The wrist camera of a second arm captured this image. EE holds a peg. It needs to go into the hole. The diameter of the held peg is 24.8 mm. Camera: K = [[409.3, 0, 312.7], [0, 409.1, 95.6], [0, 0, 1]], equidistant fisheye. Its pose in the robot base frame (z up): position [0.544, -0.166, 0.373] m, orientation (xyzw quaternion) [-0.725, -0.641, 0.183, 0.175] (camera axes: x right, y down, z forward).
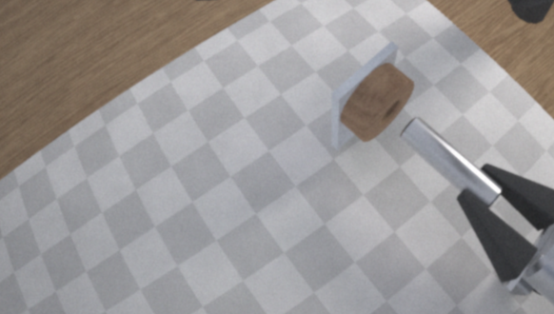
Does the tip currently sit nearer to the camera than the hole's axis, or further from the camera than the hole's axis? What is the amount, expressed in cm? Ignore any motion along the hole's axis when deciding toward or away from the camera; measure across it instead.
Hard to tell from this view: probably between 0.60 cm nearer and 1.10 cm further. A closer look or another angle would help.

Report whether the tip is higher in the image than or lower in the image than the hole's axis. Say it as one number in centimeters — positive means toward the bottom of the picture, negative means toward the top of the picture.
-0.01

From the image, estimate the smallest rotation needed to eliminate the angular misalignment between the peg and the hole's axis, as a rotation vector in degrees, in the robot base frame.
[0, 0, 0]

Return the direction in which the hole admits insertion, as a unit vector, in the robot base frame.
[-0.80, -0.61, 0.00]

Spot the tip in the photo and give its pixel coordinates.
[408, 126]

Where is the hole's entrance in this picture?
[391, 112]

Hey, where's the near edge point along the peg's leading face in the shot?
[406, 125]

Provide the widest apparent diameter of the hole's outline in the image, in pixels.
29 px

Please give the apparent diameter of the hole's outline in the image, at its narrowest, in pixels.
6 px

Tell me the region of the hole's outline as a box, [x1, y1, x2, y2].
[381, 100, 400, 123]

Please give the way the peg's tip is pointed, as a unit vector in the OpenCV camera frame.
[-0.69, -0.62, 0.38]

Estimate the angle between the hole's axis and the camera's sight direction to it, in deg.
78°

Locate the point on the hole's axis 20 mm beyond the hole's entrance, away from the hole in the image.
[408, 127]

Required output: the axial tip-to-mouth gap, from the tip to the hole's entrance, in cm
1.90 cm

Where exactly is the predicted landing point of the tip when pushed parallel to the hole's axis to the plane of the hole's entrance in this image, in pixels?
[391, 112]

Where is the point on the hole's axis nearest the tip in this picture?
[408, 126]

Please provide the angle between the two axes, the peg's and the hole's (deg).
0°
